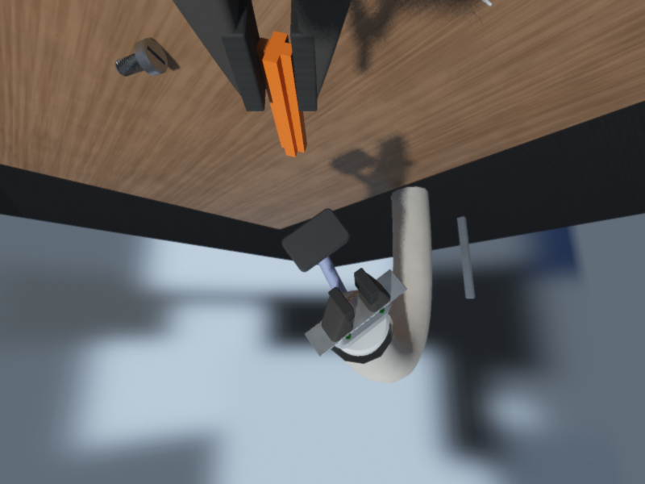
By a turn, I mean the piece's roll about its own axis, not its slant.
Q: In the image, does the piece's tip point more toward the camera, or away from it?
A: Away
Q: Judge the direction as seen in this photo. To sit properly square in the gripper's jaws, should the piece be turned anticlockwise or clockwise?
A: Anticlockwise
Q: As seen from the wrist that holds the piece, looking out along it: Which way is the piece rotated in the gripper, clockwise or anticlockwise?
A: Clockwise
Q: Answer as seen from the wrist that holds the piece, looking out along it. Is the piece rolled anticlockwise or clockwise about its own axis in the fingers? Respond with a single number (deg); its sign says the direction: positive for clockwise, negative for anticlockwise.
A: +16
